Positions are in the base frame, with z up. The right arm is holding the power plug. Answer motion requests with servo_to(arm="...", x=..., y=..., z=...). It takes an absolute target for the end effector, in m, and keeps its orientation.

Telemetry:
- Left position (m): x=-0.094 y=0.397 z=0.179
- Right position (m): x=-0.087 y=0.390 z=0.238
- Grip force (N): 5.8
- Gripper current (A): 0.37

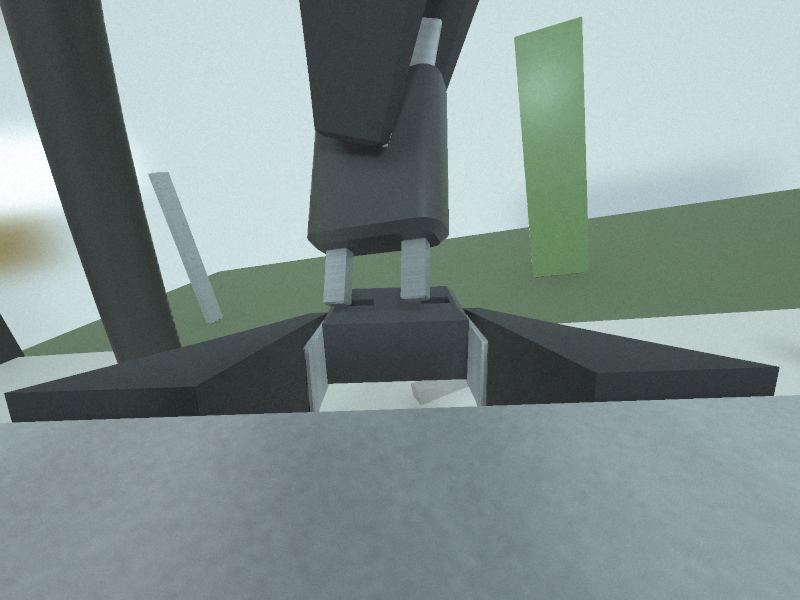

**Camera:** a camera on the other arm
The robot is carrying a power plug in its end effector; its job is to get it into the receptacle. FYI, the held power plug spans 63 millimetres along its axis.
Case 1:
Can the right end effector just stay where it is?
servo_to(arm="right", x=-0.087, y=0.390, z=0.238)
